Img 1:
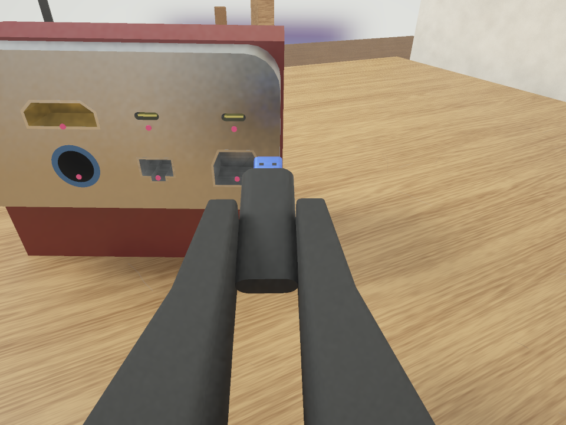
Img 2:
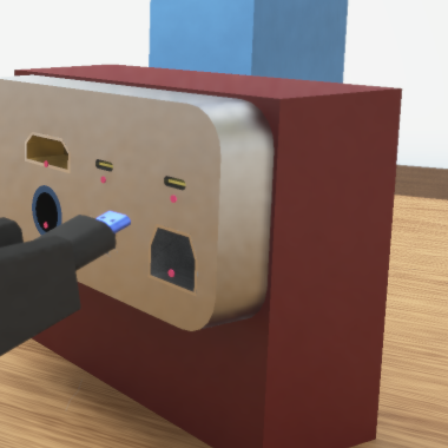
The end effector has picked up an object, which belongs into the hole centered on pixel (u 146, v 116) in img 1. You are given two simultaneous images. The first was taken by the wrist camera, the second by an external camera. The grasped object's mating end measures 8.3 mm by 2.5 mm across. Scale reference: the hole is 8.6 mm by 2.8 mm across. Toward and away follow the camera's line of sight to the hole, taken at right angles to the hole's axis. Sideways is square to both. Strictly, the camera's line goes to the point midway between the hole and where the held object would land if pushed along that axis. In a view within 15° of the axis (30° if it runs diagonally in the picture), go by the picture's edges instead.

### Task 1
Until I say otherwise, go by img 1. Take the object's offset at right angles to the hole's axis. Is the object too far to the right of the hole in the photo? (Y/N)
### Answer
Y
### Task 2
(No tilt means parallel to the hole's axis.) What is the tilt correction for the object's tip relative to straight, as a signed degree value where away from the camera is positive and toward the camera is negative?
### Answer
+16.0°
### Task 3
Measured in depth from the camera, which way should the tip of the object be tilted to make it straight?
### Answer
Away from the camera
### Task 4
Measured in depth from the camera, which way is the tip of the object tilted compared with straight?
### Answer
Toward the camera
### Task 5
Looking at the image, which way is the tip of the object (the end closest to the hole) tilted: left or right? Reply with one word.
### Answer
left
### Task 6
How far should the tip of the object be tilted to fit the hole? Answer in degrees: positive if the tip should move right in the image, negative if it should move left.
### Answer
+10.3°
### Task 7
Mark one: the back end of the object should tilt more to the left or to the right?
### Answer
left
